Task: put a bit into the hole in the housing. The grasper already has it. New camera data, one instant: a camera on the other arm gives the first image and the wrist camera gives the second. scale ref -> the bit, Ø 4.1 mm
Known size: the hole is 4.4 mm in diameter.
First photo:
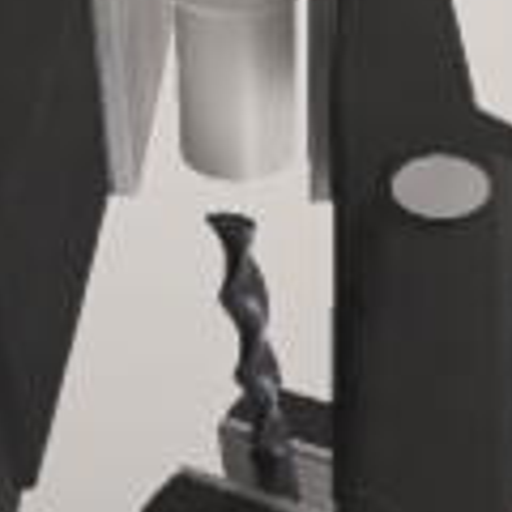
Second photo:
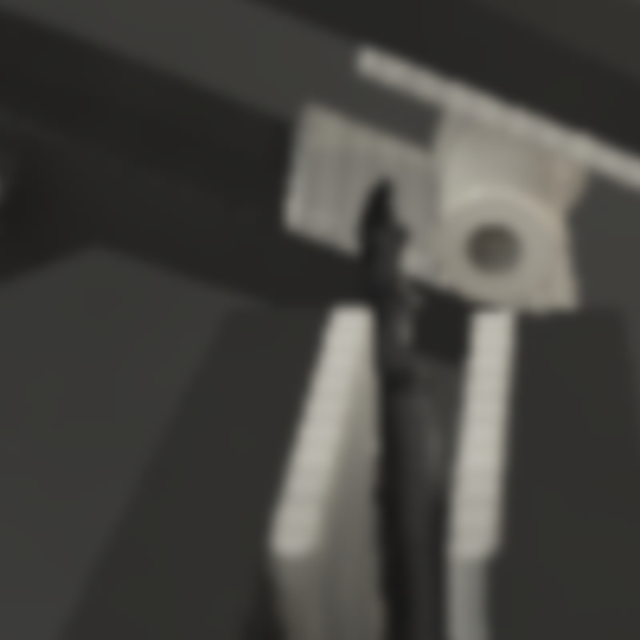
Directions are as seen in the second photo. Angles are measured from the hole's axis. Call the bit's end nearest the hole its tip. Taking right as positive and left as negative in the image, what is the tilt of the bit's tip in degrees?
-10°
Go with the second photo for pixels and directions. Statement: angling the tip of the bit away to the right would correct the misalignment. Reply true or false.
true
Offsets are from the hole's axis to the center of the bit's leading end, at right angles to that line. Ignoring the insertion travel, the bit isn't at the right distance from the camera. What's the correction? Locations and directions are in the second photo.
Move it farther from the camera.
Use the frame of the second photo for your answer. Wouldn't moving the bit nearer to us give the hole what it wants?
No
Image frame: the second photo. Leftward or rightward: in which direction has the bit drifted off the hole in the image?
Leftward
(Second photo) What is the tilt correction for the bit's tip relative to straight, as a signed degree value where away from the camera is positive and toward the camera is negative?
-3°
